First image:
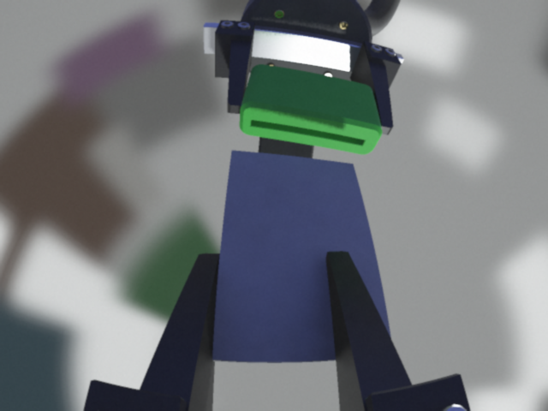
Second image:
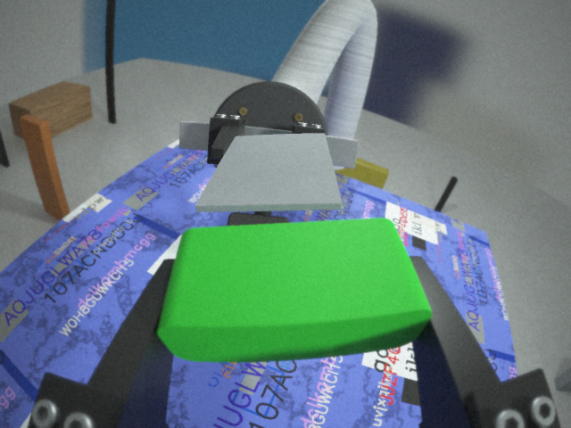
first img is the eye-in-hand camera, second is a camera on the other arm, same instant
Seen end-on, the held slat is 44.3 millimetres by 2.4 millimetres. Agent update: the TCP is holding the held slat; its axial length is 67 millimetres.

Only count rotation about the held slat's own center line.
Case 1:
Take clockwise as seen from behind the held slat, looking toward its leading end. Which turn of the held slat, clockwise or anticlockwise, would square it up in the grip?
Anticlockwise
